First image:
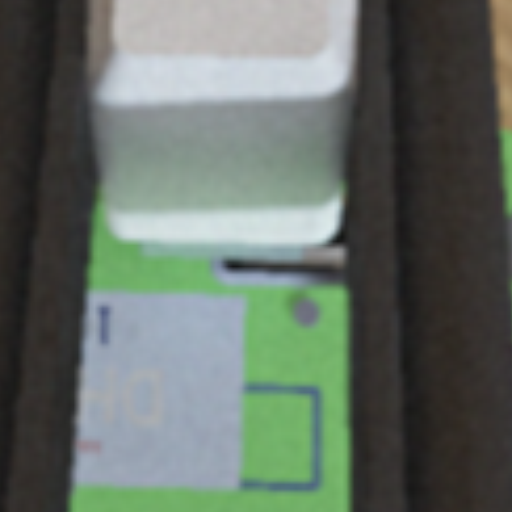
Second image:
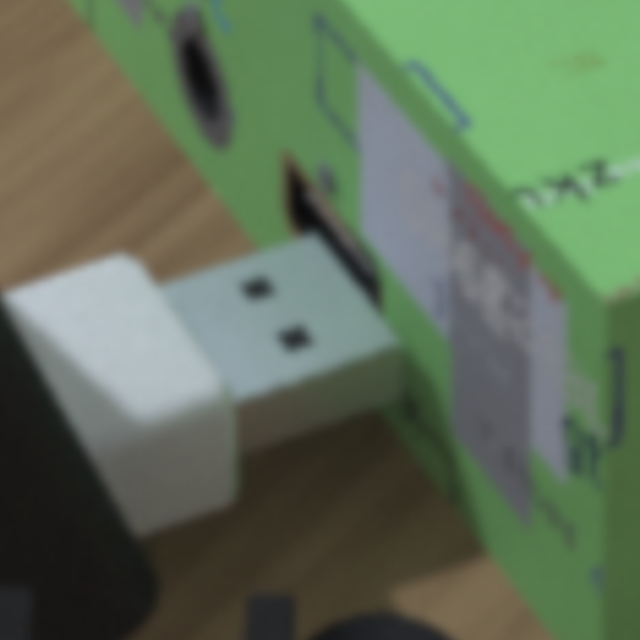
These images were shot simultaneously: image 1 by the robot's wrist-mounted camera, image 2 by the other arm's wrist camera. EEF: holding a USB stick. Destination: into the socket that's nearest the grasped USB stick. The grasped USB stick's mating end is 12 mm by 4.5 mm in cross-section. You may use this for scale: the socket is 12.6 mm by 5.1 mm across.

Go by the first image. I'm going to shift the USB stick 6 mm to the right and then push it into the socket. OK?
Yes. It's already straight, so go ahead.
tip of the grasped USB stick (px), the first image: (222, 228)
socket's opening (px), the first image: (307, 240)
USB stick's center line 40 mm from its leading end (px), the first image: (222, 31)
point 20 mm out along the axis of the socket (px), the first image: (316, 154)
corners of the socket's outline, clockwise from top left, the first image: (223, 203), (392, 208), (392, 277), (221, 272)
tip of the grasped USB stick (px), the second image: (360, 313)
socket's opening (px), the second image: (331, 245)
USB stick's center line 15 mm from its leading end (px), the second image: (139, 390)
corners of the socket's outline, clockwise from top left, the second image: (286, 158), (375, 270), (377, 334), (289, 221)
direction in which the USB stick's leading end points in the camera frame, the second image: [0.91, -0.27, 0.32]
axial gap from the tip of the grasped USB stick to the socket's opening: 1 mm
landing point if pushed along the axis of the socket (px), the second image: (377, 308)
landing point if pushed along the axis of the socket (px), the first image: (222, 232)

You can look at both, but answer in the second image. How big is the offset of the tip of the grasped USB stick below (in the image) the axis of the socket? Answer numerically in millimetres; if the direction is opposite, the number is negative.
+5
